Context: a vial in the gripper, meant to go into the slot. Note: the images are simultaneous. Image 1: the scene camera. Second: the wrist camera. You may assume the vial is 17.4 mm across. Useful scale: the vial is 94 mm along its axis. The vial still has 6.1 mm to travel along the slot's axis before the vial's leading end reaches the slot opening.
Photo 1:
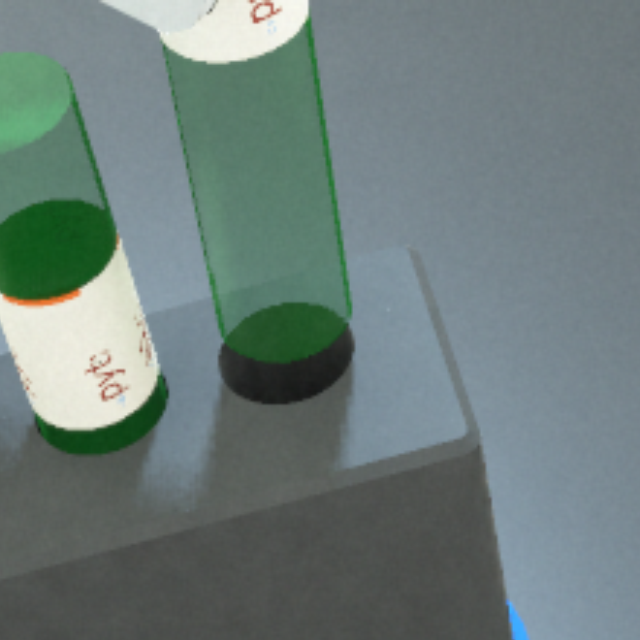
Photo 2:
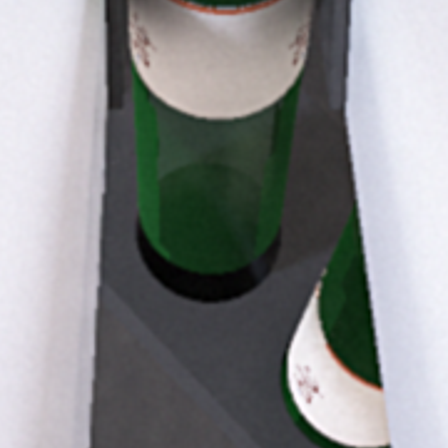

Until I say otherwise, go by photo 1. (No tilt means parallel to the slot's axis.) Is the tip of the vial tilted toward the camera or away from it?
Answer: toward
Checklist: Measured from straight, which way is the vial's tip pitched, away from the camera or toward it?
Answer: The tip is pitched 3° toward the camera.
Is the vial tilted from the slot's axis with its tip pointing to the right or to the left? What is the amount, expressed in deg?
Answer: 3 degrees left
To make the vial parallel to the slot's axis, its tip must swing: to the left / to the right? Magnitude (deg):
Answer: 3 degrees right
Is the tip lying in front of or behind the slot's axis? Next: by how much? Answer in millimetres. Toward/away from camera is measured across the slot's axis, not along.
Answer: 0.4 mm in front
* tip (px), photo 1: (285, 320)
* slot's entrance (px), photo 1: (286, 352)
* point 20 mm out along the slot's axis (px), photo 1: (259, 242)
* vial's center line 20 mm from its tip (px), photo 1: (265, 199)
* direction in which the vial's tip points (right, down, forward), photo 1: [0.17, 0.63, 0.76]
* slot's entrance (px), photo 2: (208, 231)
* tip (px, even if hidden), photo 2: (210, 206)
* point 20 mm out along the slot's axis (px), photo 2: (224, 171)
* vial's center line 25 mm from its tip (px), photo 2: (214, 124)
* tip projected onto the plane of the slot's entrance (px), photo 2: (206, 223)
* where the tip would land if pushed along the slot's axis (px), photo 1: (293, 353)
